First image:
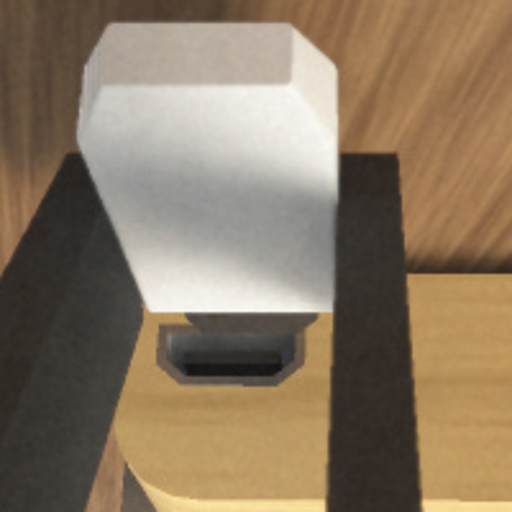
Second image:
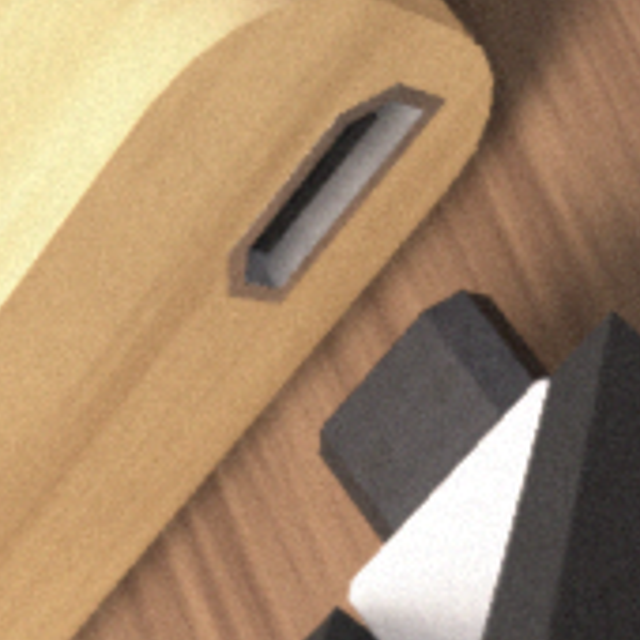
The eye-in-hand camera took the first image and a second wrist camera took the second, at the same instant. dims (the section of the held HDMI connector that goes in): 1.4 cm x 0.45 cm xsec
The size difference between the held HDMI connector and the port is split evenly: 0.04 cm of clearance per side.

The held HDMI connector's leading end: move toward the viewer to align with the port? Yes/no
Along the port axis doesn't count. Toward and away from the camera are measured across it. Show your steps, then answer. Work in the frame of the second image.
The second image: tip at [391, 372], port at [322, 195]
The first image: tip at [252, 315], port at [230, 354]
Let g be the gap along the axis, d the offset away from the second image's camera, and s the offset to the right in the second image
s ≈ -3.2 mm
In the second image it looks 10.2 mm out along the axis: 0.86 g + 0.51 d + 0.01 s = 10.2
In the first image it looks 3.3 mm across the axis (right is positive): 0.66 d - 0.75 s = 3.3
Solving: g = 11.1 mm, d = 1.4 mm
=> yes
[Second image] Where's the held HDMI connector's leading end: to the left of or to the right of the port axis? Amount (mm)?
3.2 mm left
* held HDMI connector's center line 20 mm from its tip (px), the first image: [234, 228]
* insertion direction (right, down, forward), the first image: [0.03, 0.42, 0.91]
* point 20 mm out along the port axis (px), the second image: [517, 443]
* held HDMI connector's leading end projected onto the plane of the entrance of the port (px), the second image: [288, 237]
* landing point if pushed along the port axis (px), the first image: [261, 355]
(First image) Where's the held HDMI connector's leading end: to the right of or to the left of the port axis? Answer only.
right
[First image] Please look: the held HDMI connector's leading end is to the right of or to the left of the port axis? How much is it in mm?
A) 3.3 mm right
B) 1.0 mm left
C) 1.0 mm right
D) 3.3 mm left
A
